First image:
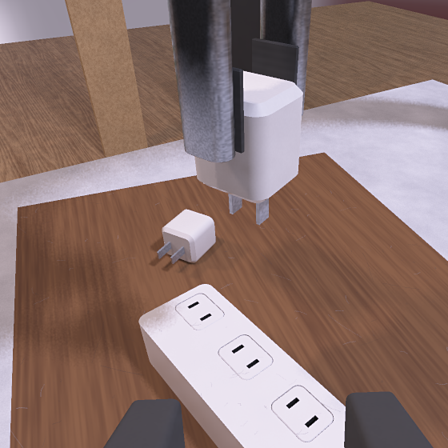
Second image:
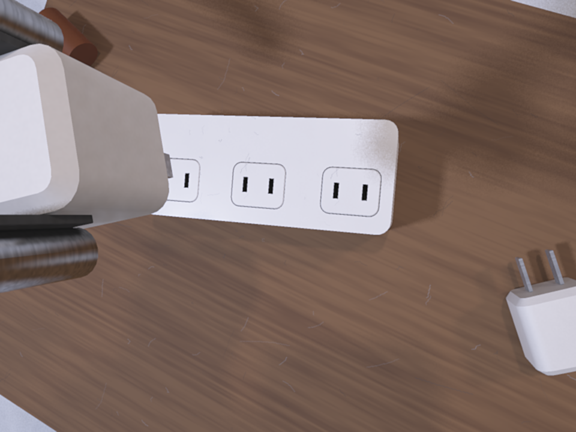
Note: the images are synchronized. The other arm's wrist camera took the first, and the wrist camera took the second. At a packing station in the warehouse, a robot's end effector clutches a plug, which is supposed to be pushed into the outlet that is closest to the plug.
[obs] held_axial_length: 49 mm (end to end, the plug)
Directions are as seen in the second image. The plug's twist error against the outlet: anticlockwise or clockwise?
The twist error is anticlockwise.
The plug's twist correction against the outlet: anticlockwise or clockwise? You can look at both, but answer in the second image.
The twist correction is clockwise.
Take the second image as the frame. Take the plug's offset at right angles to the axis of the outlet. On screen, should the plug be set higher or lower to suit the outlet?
higher
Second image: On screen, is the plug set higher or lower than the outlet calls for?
lower
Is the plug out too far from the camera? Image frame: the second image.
Yes
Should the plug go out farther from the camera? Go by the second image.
No
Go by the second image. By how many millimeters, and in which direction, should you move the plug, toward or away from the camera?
1.1 mm toward the camera
